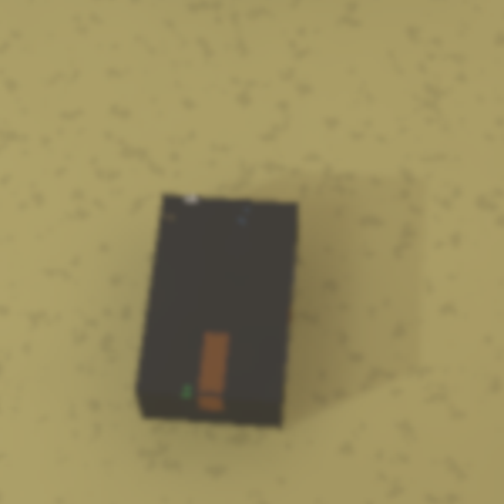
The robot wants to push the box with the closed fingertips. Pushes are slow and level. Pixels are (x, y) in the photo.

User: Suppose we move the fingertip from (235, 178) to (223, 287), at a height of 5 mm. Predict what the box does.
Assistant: It slides along with almost no turn.
